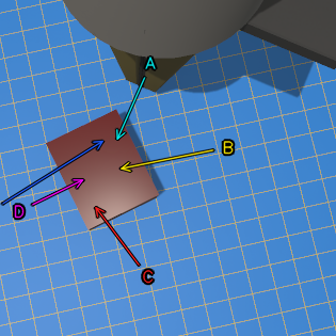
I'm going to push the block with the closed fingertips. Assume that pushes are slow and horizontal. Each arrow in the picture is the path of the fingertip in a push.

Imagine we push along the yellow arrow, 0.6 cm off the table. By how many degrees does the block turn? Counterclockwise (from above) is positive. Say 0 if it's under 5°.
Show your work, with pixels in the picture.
The push goes from (213, 150) to (121, 168).
In the picture, it goes mostly left.
The center of mass is at (103, 171).
The push's line passes through the center of mass.
Pushing left, through the center of mass, slides it with almost no turn.
Answer: 0
